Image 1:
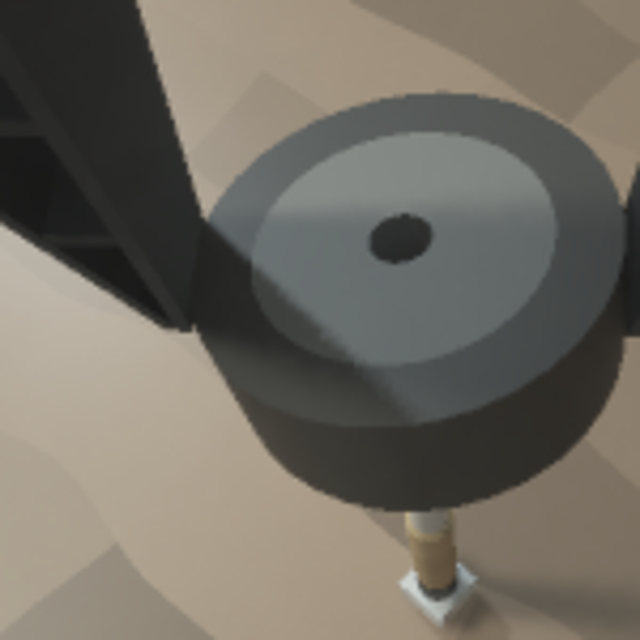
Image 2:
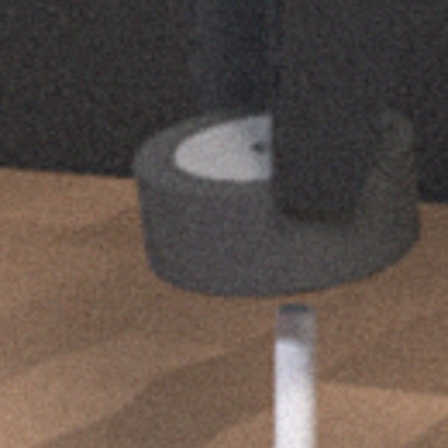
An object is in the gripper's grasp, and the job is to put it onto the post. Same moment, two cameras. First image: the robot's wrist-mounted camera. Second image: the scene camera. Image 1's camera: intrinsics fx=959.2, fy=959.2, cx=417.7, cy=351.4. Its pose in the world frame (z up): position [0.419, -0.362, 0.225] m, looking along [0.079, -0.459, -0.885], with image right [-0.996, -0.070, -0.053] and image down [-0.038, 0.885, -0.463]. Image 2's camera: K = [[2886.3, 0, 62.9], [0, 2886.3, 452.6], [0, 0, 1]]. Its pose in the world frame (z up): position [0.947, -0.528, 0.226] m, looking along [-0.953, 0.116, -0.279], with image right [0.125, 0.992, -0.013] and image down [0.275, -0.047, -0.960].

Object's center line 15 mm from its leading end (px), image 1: (407, 266)
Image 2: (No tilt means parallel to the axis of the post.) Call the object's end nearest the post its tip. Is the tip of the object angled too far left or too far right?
Too far right
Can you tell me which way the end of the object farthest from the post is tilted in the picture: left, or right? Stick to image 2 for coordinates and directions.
Left
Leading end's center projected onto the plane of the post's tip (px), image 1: (431, 376)
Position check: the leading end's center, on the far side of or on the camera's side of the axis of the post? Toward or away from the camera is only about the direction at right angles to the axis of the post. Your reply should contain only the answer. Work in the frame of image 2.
Far side
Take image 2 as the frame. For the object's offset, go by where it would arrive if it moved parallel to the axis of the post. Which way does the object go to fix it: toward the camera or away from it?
Toward the camera, 2.3 mm.
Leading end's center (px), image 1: (427, 339)
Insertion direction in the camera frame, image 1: [0.05, 0.46, 0.88]
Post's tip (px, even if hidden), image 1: (411, 387)
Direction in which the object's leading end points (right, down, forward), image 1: [0.17, 0.58, 0.80]
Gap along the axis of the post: 11.0 mm
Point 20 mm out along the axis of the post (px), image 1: (401, 318)
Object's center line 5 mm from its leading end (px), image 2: (280, 221)
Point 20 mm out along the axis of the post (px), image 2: (297, 202)
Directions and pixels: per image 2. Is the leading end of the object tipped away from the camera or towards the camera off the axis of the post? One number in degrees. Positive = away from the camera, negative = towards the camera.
+9
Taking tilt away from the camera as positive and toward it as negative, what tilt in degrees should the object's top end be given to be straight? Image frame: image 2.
+9°
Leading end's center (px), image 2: (283, 246)
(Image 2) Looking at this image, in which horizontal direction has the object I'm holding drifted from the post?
To the left.
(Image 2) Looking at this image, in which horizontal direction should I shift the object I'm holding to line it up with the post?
To the right.
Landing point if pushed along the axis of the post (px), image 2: (282, 304)
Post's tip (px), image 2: (295, 307)
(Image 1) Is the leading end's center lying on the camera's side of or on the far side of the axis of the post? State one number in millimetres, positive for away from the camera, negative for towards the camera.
+1.4
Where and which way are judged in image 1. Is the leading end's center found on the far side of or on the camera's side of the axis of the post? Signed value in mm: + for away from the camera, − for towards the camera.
+1.4
